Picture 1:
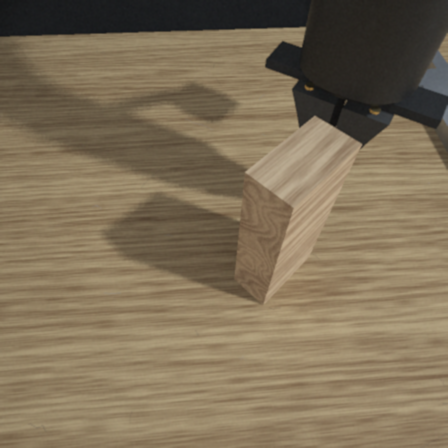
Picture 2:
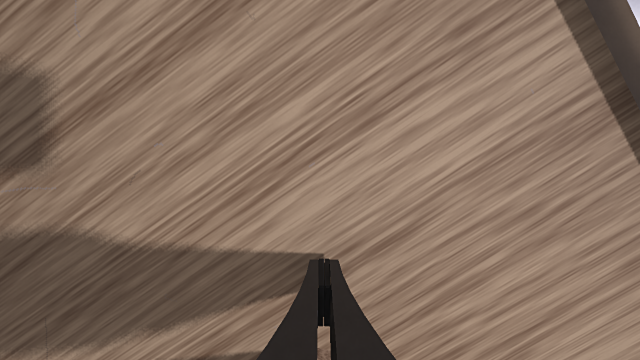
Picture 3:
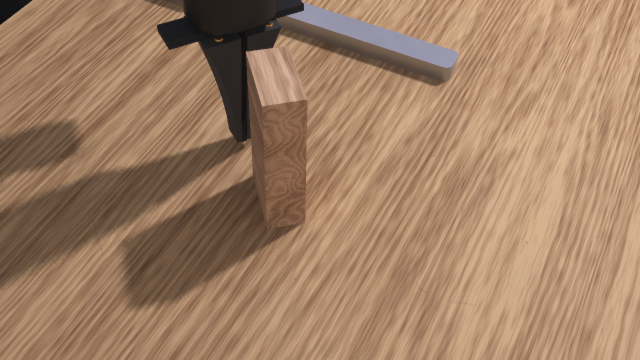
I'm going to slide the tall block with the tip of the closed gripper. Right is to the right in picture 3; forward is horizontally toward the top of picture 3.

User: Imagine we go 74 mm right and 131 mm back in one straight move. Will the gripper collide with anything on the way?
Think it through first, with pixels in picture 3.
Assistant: Path of the gripper's tip: (240, 135) to (344, 284)
Height above the table: 6 mm to 6 mm
After 18 mm, a finger hits the tall block at (246, 56).
Answer: Yes.
